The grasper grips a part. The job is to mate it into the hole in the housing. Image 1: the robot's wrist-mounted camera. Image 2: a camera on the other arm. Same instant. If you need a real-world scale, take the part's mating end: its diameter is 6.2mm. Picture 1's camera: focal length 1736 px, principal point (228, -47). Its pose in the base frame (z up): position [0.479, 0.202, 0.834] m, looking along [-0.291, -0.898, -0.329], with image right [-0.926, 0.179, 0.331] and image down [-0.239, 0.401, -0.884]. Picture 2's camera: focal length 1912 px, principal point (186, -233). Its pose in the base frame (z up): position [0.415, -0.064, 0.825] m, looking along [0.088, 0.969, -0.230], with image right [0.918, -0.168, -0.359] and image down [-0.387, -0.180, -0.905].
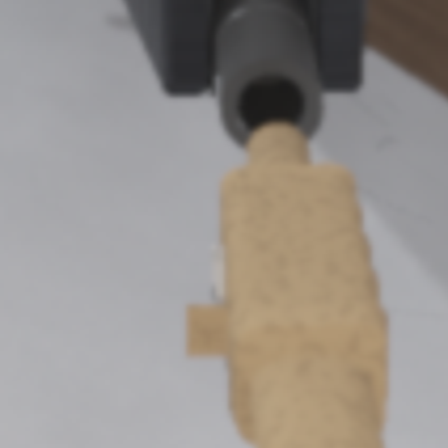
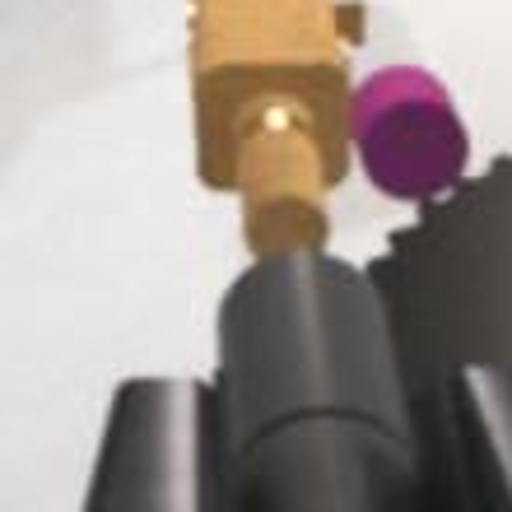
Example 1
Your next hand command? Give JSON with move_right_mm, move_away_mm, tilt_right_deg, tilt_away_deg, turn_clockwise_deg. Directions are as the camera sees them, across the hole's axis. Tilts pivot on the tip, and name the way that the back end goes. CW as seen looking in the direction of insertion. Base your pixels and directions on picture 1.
{"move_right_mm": 0.0, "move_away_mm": 0.0, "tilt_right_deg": 0, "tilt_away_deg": 0, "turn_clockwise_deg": 0}
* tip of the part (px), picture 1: (277, 151)
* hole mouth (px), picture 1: (271, 108)
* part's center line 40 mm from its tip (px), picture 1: (308, 367)
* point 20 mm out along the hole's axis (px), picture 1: (283, 190)
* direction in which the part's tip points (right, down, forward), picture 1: [-0.03, -0.30, 0.95]
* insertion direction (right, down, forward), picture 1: [-0.03, -0.30, 0.95]
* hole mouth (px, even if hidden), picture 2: (300, 324)
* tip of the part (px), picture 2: (287, 233)
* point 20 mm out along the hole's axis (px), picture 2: (278, 169)
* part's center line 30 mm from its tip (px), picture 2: (261, 45)
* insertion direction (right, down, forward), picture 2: [0.02, 0.30, -0.95]
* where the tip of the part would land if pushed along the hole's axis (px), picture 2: (300, 324)
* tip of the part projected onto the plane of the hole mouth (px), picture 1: (271, 108)
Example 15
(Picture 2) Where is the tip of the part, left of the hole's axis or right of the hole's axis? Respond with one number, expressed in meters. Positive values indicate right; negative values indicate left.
0.0000
